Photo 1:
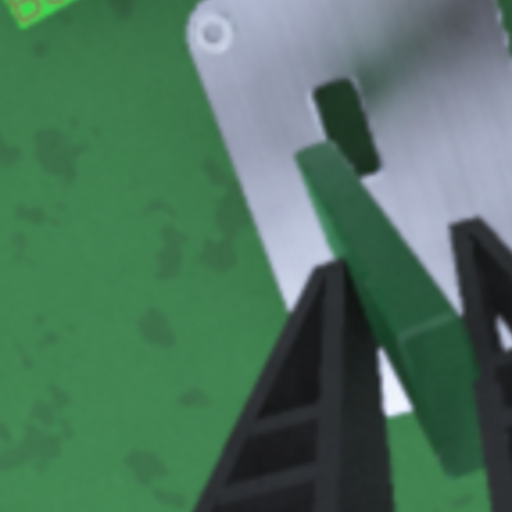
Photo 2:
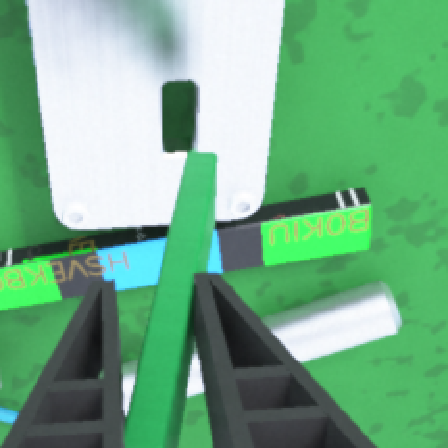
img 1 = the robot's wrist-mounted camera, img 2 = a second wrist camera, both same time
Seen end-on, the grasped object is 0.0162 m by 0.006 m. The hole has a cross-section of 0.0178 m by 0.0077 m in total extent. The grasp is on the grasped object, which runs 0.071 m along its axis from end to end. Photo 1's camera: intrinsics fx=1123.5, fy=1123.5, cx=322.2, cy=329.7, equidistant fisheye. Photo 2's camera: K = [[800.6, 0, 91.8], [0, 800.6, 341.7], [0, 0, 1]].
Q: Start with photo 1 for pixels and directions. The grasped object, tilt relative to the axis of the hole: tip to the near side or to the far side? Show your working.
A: Tip at (330, 194)
50 mm back along its center line: (404, 316)
If it were straight, that would be at (302, 344)
The difference has a component of 39.4 px to the near side
At about 8.59 px/mm, that's 39.4 / 8.59 = 4.6 mm
Its back end leans asin(4.6 / 50) = 5° that way, so its tip points to the far side
Answer: far side
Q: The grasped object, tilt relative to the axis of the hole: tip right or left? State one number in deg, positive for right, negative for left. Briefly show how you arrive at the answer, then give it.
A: Tip at (330, 194)
50 mm back along its center line: (404, 316)
If it were straight, that would be at (302, 344)
The difference has a component of 95.3 px right
At about 9.49 px/mm, that's 95.3 / 9.49 = 10.0 mm
Its back end leans asin(10.0 / 50) = 12° that way, so its tip points left
Answer: -12
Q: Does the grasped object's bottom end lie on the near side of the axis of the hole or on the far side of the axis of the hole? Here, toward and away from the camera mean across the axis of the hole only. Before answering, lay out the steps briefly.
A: Photo 1: tip at (330, 194), hole at (346, 131)
Photo 2: tip at (201, 186), hole at (179, 119)
Let g be the gap along the axis, d the offset away from photo 1's camera, and s the offset to the right in photo 1
s ≈ -0.9 mm
In photo 1 it looks 9.5 mm out along the axis: 0.27 g + 0.96 d + 0.01 s = 9.5
In photo 2 it looks 13.1 mm out along the axis: 0.52 g - 0.68 d - 0.52 s = 13.1
Solving: g = 27.2 mm, d = 2.2 mm
Answer: far side
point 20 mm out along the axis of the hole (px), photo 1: (341, 165)
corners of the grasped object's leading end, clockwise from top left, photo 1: (296, 153), (328, 141), (362, 233), (331, 245)
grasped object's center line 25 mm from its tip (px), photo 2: (185, 268)
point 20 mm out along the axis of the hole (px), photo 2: (188, 171)
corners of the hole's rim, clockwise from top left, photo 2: (161, 83), (197, 81), (195, 153), (162, 155)
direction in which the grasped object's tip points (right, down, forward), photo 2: [0.20, -0.71, 0.68]
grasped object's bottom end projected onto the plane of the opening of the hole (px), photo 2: (187, 112)
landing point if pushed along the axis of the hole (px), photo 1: (339, 143)
